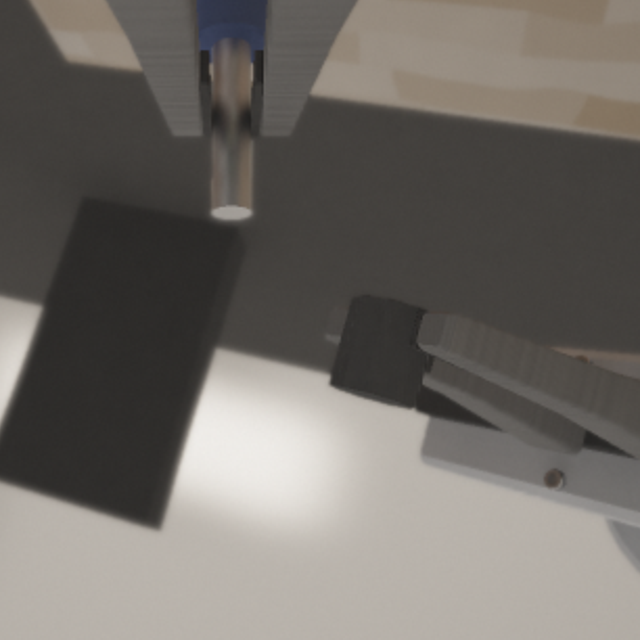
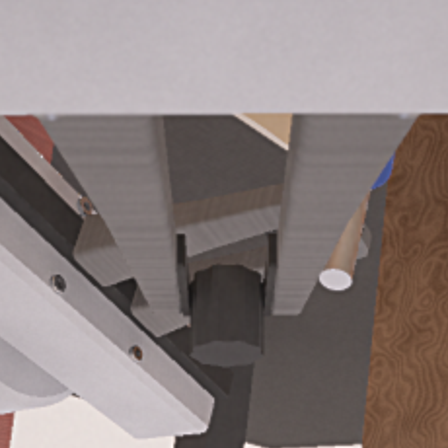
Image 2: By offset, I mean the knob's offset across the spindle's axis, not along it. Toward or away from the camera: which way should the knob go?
Away from the camera
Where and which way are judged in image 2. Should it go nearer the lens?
No
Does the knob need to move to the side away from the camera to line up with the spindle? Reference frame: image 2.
Yes
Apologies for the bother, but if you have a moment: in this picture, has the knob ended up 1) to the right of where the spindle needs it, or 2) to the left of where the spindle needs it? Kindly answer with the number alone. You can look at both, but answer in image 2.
2
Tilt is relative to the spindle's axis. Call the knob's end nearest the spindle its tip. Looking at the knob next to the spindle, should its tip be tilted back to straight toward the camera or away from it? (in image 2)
Its tip should be tilted back away from the camera.
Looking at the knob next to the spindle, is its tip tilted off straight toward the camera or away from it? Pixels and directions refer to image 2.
Its tip is tilted off toward the camera.
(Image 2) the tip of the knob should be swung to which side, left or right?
right
